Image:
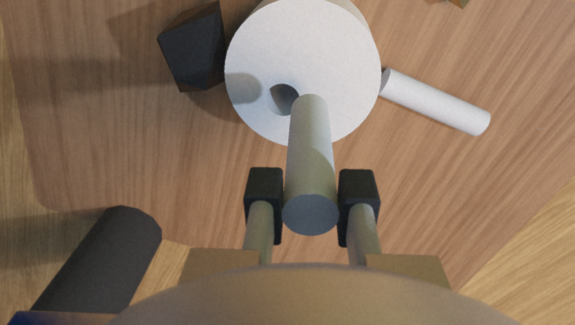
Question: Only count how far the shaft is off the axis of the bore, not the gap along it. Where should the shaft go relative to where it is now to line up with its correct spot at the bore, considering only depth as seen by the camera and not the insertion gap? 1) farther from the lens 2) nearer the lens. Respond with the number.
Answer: 1
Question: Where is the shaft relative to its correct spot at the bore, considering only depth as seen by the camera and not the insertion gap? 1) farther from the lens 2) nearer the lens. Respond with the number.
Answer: 2
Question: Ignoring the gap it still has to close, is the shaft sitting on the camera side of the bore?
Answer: Yes
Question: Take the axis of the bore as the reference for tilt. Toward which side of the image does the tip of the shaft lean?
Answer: Left
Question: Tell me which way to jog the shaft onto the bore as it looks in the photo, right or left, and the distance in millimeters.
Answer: Left, 15.3 millimeters
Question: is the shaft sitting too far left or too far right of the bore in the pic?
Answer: too far right
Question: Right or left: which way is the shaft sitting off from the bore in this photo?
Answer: right
